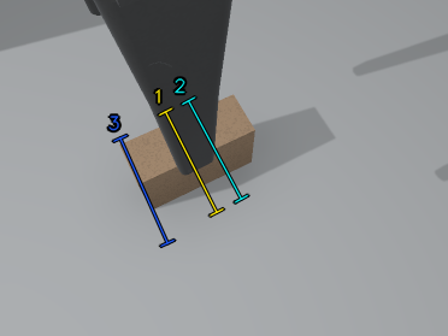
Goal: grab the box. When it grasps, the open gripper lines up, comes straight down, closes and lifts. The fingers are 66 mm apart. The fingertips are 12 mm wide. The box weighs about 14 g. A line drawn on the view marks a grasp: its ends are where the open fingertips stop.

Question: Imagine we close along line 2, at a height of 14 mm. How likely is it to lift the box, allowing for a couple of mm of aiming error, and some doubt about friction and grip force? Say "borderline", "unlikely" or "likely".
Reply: likely
